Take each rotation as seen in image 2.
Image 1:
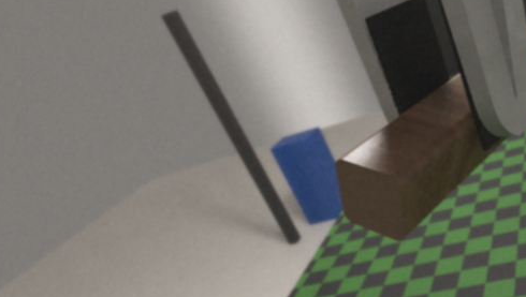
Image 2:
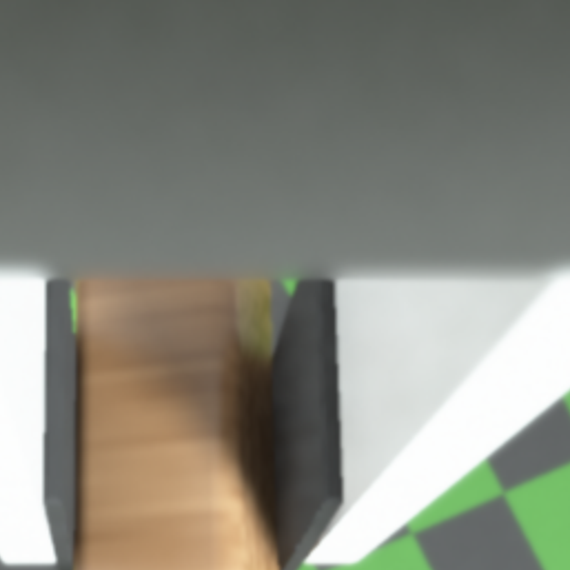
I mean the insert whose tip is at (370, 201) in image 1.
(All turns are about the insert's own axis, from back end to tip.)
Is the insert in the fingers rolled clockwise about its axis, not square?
No
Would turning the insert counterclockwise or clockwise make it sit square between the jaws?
Clockwise
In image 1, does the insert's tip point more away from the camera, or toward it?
Toward
